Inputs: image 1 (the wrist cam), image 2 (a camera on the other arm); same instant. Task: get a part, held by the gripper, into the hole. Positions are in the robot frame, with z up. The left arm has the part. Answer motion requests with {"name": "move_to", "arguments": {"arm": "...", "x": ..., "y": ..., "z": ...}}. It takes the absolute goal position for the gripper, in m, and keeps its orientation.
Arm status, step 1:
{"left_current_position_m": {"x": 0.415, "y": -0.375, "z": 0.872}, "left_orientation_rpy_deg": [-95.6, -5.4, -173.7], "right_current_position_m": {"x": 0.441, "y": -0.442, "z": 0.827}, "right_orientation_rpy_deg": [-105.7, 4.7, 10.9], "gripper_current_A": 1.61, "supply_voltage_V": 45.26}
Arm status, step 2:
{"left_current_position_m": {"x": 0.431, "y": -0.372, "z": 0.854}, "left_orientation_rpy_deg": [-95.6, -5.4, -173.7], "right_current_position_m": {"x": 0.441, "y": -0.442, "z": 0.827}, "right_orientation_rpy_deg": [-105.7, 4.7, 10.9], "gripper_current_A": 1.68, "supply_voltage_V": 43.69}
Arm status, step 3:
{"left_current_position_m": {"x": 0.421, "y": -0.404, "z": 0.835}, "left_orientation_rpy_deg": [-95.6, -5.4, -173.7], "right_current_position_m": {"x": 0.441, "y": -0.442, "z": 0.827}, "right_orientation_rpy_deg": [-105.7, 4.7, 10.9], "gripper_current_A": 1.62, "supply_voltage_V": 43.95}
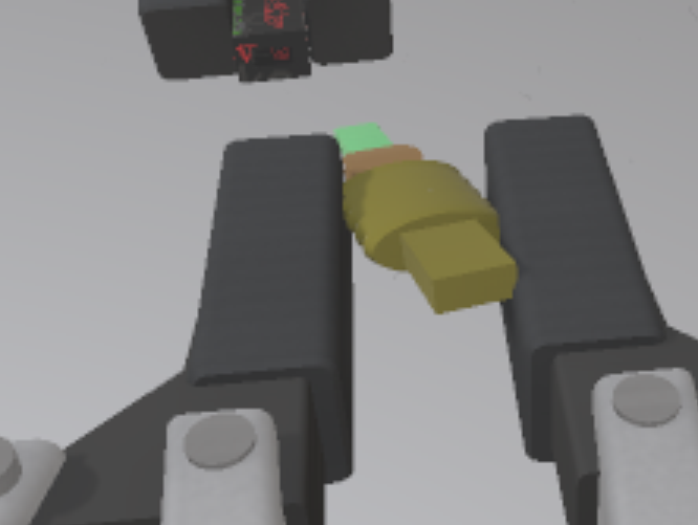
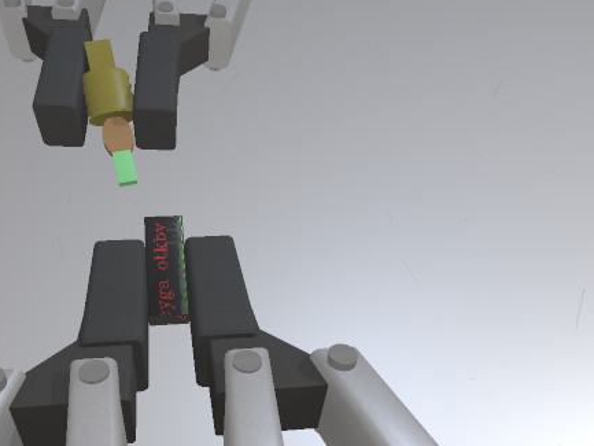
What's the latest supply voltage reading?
43.95 V

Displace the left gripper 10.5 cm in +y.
{"name": "move_to", "arguments": {"arm": "left", "x": 0.421, "y": -0.299, "z": 0.835}}
